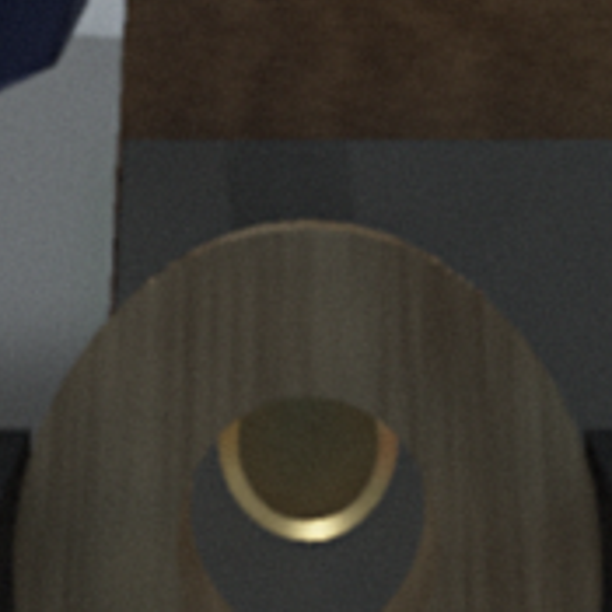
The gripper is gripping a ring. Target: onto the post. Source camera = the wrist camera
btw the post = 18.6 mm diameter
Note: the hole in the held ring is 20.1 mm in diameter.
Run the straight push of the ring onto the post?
Yes. It's lined up and straight, so push it straight on.
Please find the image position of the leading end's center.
x=307, y=501
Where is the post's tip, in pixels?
x=308, y=440
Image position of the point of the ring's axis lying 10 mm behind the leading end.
x=307, y=538
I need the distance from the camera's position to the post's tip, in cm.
13.7 cm
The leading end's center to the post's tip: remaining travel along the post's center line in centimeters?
Unclear when looking along the axis: probably 1.10 to 2.60 cm. A look from the side would help.
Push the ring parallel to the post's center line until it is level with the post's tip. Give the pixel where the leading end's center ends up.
x=306, y=444
